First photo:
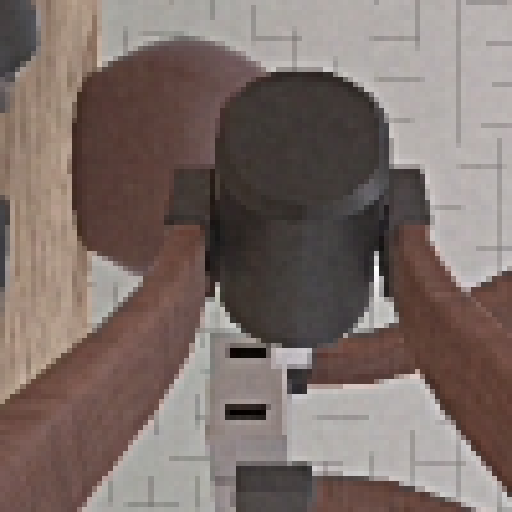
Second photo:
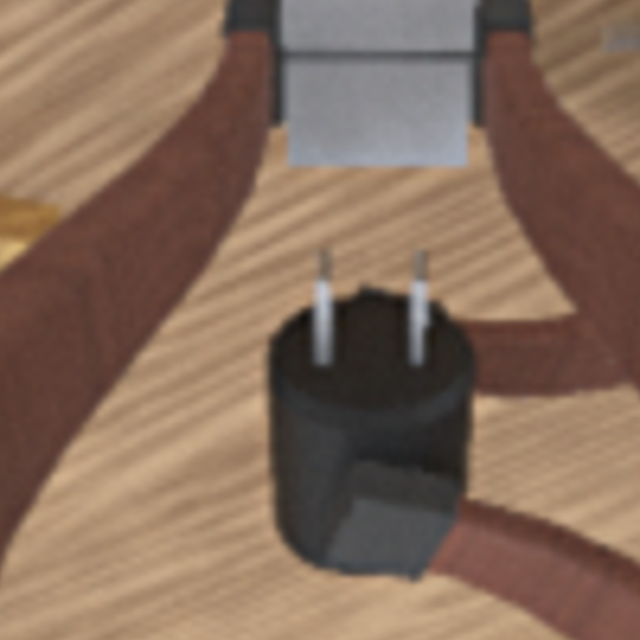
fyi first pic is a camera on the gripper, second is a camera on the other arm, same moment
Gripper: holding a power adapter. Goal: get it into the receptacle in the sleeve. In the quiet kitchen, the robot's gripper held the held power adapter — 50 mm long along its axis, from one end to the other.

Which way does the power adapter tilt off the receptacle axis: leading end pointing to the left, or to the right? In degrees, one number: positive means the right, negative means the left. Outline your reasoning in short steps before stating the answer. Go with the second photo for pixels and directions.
Leading end at (371, 263)
30 mm back along its center line: (370, 419)
If it were straight, that would be at (370, 412)
The difference has a component of 0.1 px to the left
At about 6.94 px/mm, that's 0.1 / 6.94 = 0.0 mm
Its back end leans asin(0.0 / 30) = 0° that way
Final answer: 0

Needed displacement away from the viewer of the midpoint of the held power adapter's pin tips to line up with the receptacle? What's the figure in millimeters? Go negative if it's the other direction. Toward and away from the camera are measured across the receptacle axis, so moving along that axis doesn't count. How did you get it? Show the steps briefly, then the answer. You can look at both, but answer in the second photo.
The second photo: leading end at (371, 263), receptacle at (377, 130)
The first photo: leading end at (291, 331), receptacle at (247, 381)
Let g be the gap along the axis, d the offset away from the second photo's camera, and s the offset to the right in the second photo
s ≈ -0.7 mm
In the second photo it looks 17.4 mm out along the axis: 0.77 g - 0.64 d = 17.4
In the first photo it looks 8.2 mm across the axis (right is positive): -1.0 d - 0.09 s = 8.2
Solving: g = 15.8 mm, d = -8.1 mm
Final answer: 8.1

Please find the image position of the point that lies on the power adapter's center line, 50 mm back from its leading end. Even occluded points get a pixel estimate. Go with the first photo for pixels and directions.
(304, 133)

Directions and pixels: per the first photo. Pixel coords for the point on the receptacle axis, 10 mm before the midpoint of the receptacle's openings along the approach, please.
(245, 352)

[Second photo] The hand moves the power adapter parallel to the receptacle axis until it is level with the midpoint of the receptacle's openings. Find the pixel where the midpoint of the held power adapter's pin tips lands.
(371, 172)

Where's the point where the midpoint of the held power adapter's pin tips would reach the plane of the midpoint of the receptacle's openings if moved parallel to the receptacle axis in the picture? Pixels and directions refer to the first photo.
(291, 378)

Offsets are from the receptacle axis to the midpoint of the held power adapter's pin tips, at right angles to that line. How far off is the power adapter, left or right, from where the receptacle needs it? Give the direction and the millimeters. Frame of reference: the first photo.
8.2 mm right

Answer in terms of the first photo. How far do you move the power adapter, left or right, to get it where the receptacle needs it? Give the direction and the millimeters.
8.2 mm left
